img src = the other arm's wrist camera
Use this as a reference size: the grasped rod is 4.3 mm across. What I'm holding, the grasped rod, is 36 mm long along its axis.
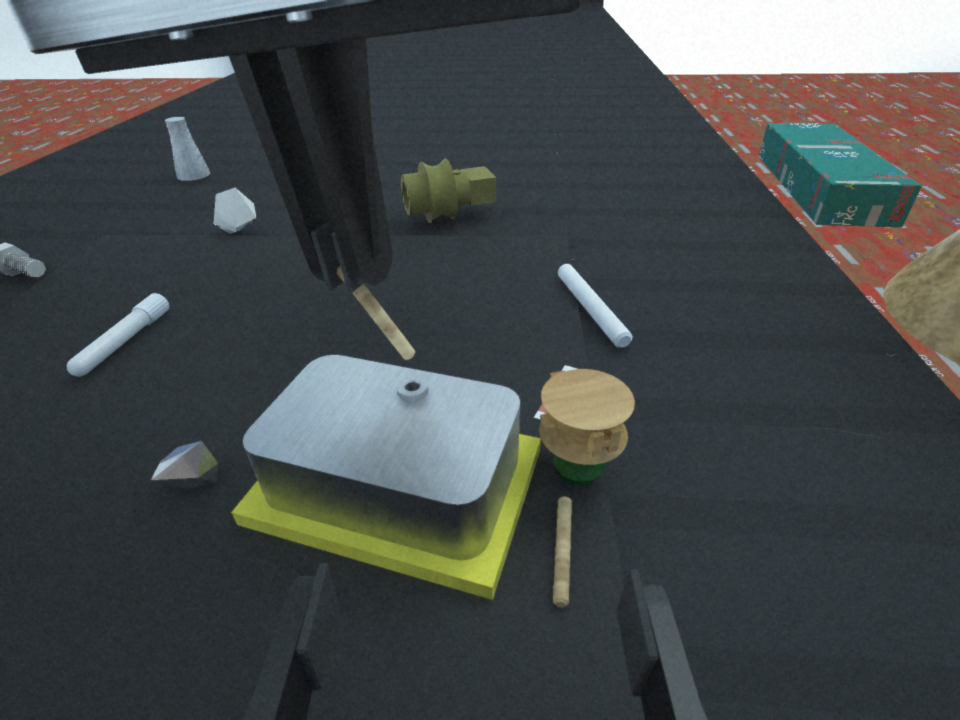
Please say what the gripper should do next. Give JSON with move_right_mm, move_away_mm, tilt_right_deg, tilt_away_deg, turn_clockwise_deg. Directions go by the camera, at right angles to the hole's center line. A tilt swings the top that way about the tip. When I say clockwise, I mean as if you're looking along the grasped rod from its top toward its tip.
{"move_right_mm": -0.6, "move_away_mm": -4.5, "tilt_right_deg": 27, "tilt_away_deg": -6, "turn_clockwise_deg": 0}
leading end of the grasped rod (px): (410, 356)
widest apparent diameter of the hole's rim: 15 px
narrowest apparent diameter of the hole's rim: 9 px
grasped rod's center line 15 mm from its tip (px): (383, 321)
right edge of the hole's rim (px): (419, 384)
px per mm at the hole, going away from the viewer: 2.0
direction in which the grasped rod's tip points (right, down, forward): [0.48, 0.70, 0.52]
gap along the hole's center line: 8.4 mm
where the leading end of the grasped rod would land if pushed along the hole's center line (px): (413, 376)
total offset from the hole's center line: 4.5 mm
